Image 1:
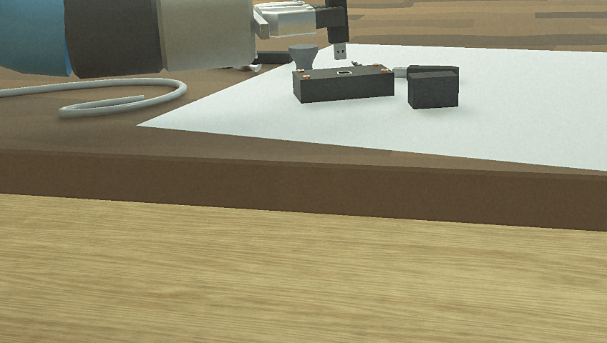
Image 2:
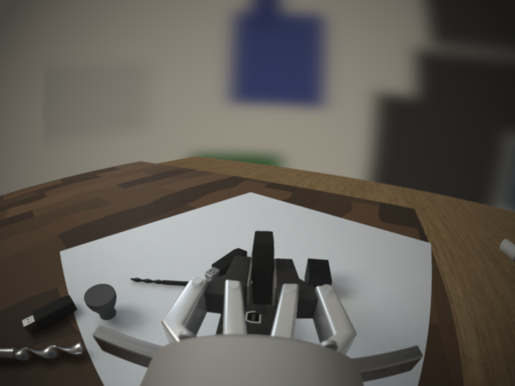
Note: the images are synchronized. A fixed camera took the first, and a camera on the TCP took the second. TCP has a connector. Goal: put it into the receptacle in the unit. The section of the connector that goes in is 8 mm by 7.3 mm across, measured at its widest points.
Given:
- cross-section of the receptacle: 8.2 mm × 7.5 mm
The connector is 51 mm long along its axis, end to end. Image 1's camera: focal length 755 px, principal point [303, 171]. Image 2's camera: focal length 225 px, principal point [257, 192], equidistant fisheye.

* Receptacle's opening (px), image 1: [344, 72]
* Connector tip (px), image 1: [340, 58]
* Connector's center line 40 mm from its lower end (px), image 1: [335, 1]
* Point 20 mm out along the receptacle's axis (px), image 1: [343, 45]
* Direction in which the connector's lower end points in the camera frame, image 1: [0.09, 0.95, 0.30]
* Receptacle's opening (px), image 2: [253, 316]
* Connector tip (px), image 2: [262, 309]
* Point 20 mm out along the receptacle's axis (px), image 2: [254, 294]
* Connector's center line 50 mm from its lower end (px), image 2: [263, 238]
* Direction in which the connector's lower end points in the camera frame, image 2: [0.00, 0.94, 0.33]
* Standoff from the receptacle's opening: 11.2 mm
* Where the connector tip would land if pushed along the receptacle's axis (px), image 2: [261, 321]
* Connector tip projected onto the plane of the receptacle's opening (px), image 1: [340, 74]

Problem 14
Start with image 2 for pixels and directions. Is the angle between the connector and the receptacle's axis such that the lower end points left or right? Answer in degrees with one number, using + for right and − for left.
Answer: 2

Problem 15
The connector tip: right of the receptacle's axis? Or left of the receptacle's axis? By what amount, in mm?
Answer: Right, 5.0 mm

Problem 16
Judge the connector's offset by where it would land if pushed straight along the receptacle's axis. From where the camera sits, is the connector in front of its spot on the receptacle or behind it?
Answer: in front

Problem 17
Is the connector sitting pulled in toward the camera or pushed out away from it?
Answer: Pulled in toward the camera, 3.8 mm.

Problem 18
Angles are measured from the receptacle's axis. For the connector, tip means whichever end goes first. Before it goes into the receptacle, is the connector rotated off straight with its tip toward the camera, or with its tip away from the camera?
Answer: It's rotated with its tip away from the camera.

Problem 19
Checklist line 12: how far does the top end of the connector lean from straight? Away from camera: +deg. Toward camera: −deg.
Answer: -2°

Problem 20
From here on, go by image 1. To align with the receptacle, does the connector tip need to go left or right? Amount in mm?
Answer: Right, 2.6 mm

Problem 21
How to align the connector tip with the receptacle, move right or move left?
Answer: Right
